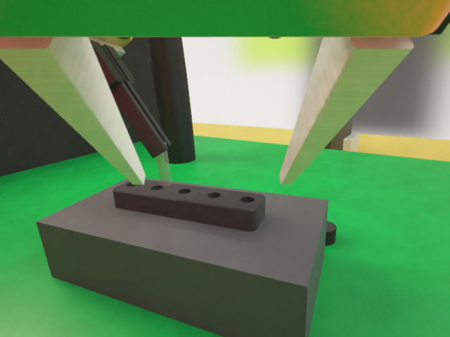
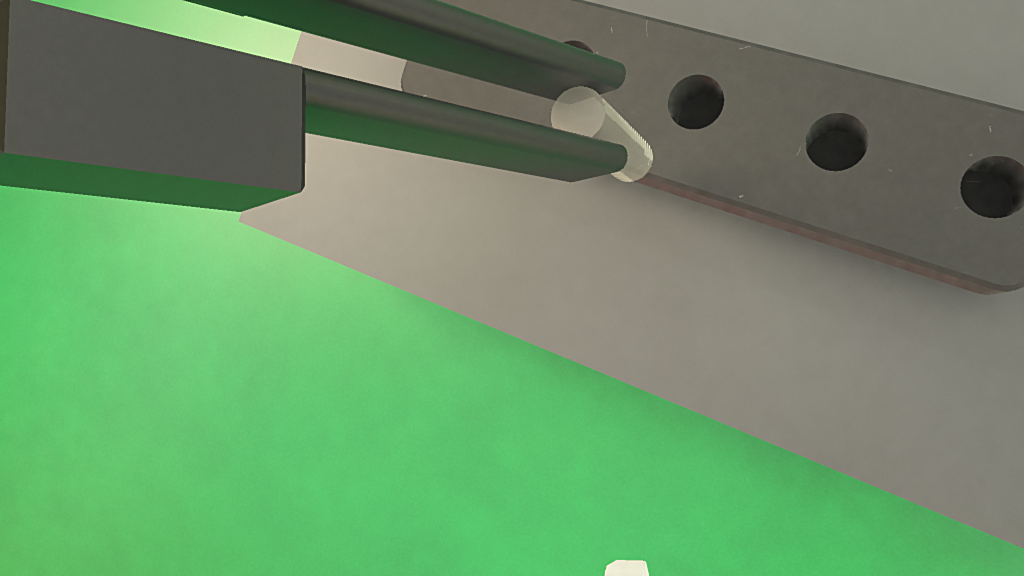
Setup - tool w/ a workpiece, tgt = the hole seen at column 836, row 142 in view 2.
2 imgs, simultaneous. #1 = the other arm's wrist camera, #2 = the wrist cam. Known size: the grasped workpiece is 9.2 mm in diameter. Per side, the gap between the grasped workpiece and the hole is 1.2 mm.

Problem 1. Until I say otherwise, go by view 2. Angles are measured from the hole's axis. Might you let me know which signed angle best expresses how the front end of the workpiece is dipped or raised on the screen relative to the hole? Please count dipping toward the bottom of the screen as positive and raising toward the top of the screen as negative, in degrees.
+2°
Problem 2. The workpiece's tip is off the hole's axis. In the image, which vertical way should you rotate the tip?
Up
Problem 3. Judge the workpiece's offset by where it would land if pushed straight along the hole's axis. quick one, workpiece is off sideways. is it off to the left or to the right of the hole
to the left
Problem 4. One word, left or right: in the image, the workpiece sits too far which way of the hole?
left
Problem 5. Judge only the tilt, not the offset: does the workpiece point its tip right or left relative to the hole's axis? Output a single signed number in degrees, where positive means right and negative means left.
3
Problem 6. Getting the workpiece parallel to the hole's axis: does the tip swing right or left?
Left
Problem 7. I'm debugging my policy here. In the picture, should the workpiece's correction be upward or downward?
Upward
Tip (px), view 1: (166, 184)
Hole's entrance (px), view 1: (214, 195)
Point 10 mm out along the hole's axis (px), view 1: (213, 184)
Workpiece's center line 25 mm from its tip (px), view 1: (161, 155)
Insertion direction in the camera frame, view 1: [0.05, 0.95, 0.32]
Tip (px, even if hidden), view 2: (631, 160)
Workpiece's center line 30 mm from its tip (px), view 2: (586, 121)
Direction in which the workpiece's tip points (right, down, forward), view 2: [0.39, 0.07, 0.92]
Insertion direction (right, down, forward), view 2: [0.35, 0.04, 0.94]
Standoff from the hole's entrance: 12.0 mm
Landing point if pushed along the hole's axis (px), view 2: (642, 170)
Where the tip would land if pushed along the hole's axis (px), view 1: (168, 197)
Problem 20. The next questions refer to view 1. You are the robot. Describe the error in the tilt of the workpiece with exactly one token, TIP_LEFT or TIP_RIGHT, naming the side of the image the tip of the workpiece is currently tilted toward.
TIP_RIGHT
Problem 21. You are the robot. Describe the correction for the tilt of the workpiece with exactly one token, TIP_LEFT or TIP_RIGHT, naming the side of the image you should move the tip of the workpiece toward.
TIP_LEFT
